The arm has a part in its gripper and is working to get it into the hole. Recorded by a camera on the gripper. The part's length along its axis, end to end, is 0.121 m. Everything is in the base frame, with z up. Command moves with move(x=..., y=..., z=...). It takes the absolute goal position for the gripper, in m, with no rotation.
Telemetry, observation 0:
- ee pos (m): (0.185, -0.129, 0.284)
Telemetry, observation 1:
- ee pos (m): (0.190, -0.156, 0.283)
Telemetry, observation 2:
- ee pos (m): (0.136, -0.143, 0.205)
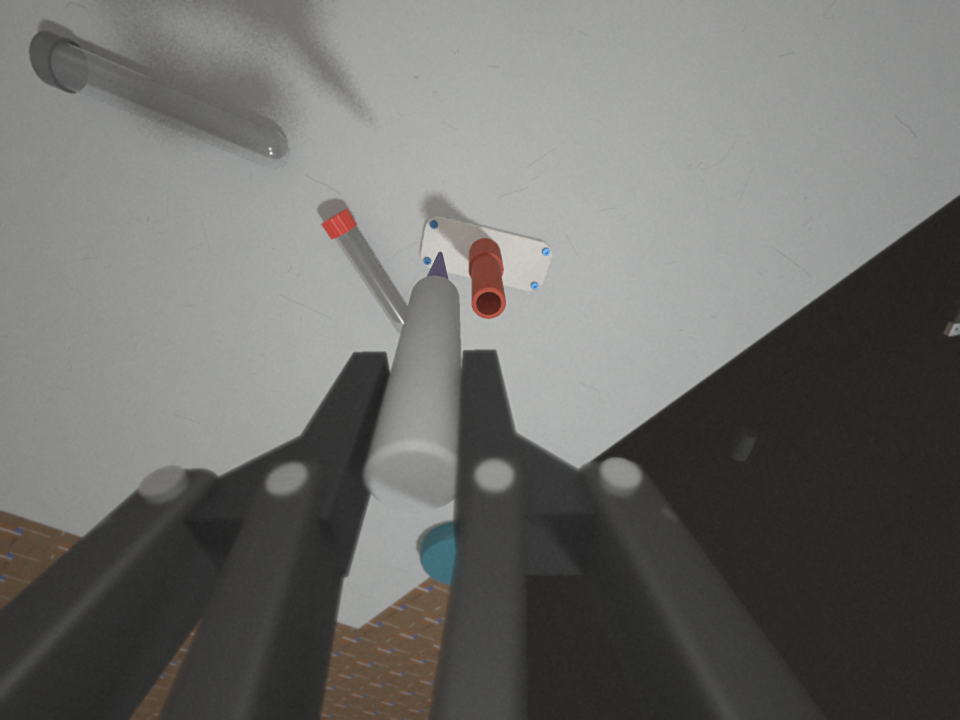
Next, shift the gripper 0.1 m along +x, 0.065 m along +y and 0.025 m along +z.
move(x=0.236, y=-0.078, z=0.230)
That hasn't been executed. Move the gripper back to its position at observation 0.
move(x=0.185, y=-0.129, z=0.284)
